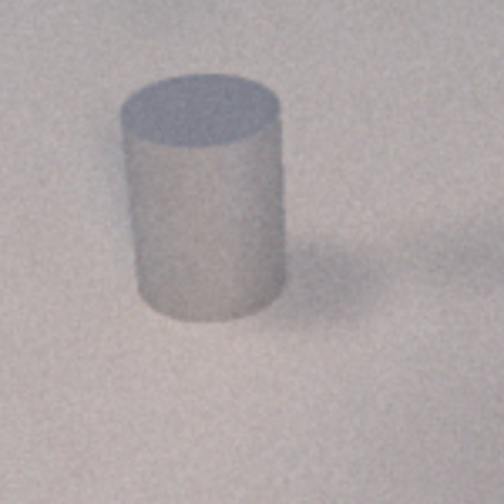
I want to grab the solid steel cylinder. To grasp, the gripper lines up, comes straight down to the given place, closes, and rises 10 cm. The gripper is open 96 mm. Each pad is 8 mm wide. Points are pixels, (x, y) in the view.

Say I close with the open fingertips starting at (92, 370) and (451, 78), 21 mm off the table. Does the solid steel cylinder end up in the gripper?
No.
